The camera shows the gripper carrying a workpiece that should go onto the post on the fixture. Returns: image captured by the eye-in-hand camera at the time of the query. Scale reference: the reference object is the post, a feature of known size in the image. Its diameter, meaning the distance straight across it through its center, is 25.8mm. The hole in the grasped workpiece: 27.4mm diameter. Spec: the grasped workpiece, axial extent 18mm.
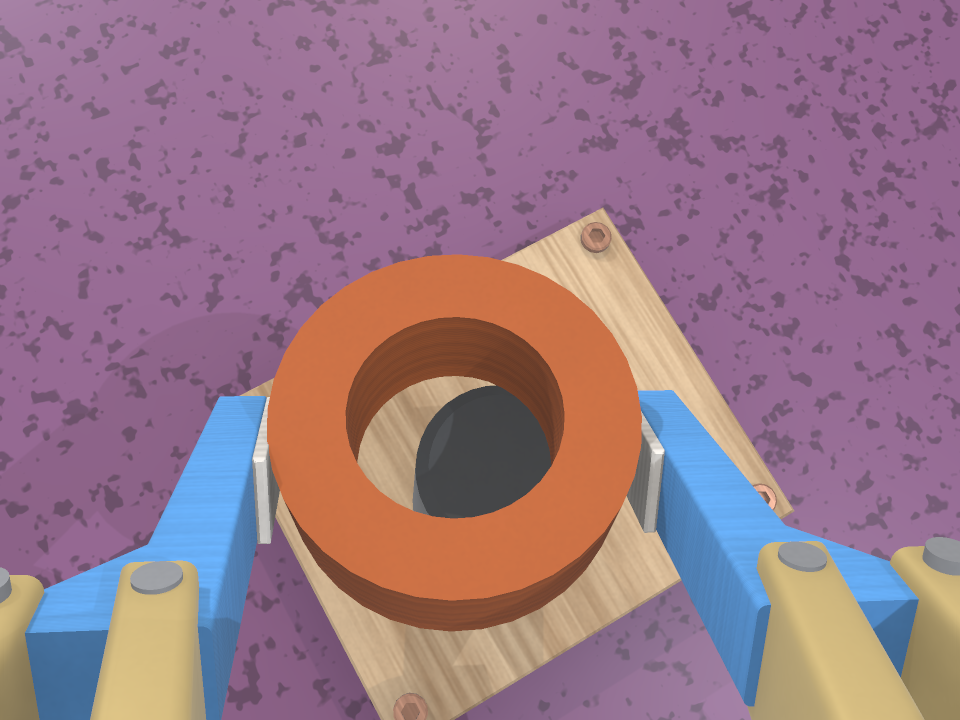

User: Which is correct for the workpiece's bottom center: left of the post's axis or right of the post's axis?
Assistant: Left
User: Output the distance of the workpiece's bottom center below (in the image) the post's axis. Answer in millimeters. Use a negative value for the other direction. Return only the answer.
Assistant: 0.6
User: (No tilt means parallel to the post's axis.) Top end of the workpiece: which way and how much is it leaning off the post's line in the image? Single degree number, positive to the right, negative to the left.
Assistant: -3°
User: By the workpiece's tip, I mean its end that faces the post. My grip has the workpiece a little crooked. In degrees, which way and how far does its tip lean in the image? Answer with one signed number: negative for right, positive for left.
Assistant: -3°
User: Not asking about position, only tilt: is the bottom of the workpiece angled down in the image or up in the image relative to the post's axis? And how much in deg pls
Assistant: Down, 12°
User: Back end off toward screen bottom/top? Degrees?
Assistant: Toward screen top, 12°
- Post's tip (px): (502, 466)
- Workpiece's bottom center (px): (454, 463)
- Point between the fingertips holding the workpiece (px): (451, 432)
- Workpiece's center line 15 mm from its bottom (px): (455, 421)
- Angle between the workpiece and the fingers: 49°
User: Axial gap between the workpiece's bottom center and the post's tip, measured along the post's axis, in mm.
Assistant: Can't tell exactly from nearly end-on: probably 3 to 19 mm. A side view would help.
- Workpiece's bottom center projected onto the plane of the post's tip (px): (452, 470)
